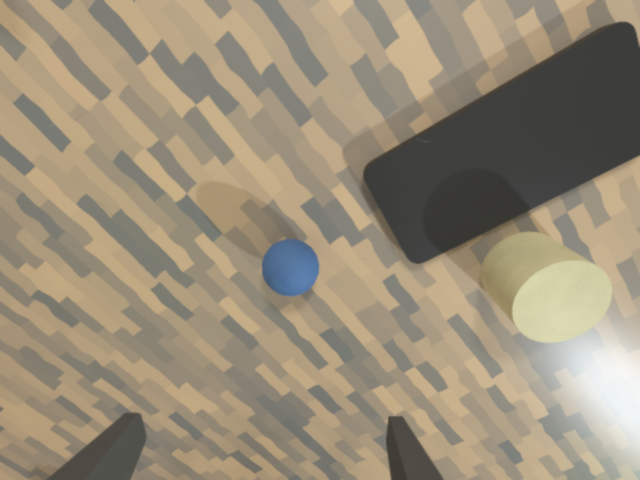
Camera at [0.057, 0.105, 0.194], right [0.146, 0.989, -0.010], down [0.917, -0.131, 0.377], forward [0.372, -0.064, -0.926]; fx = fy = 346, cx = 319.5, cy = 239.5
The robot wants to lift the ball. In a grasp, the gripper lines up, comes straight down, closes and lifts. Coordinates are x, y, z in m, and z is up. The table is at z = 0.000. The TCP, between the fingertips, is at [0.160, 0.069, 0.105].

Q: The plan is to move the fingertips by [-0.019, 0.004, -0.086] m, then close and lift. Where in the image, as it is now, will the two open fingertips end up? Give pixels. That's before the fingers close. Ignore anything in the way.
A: [213, 266] and [366, 268]

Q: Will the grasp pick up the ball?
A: Yes
